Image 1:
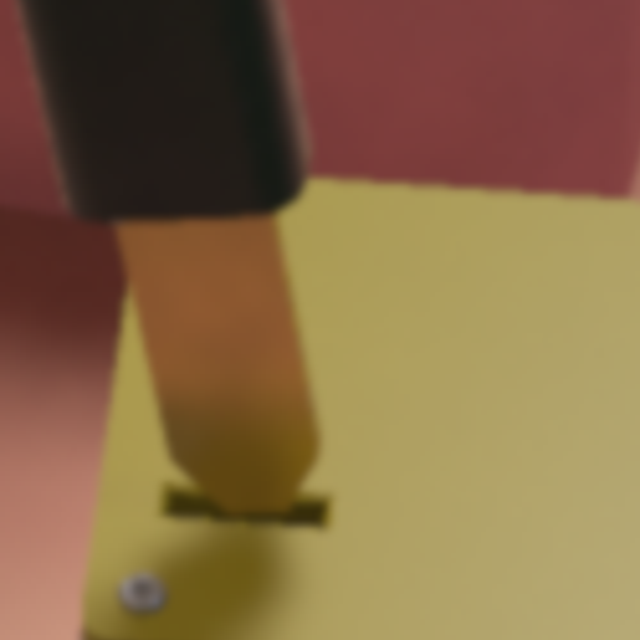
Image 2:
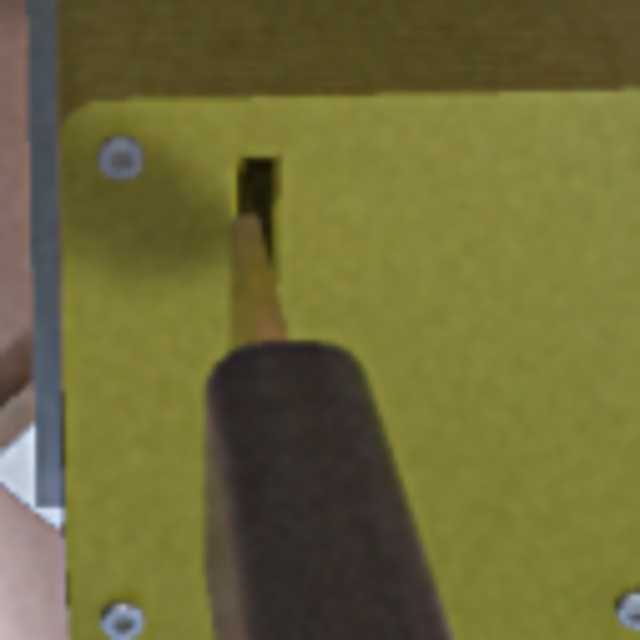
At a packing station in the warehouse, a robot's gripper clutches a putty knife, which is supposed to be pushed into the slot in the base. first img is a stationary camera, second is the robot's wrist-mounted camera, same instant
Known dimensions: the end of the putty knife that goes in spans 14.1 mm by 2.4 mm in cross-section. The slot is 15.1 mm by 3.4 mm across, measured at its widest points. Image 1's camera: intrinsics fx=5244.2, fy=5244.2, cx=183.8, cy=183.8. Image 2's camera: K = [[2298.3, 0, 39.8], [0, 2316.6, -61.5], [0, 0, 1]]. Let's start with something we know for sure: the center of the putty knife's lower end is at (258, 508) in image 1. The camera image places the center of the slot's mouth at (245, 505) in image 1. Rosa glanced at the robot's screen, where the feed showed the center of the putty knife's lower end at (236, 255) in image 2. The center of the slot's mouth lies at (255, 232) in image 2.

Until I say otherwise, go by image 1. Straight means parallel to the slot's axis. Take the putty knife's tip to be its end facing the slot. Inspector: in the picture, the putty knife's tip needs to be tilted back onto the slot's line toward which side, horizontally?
Left
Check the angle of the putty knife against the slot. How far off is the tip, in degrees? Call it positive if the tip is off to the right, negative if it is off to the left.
+9.0°
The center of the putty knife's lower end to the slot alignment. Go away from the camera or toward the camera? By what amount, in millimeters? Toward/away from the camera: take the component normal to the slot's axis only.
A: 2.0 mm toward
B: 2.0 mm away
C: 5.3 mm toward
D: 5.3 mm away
B
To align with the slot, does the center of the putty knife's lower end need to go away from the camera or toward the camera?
away
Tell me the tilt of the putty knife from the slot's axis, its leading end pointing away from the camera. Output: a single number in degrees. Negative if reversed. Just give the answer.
-0.3
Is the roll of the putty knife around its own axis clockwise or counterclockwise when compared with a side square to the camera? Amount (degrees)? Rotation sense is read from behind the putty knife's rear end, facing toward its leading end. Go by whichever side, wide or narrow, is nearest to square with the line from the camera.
13.8° clockwise
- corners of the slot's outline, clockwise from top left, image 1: (167, 486), (327, 498), (324, 524), (163, 513)
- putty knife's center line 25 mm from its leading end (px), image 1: (218, 319)
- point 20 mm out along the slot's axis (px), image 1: (247, 356)
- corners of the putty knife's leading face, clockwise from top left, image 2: (230, 227), (242, 227), (242, 283), (229, 284)
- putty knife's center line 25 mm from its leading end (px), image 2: (262, 371)
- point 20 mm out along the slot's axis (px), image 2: (278, 352)
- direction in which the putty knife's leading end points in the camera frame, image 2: [0.00, -0.25, 0.97]
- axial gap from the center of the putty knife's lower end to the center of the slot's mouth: 1.9 mm
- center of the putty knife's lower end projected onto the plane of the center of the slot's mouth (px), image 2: (234, 244)
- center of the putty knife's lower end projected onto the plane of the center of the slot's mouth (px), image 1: (258, 522)
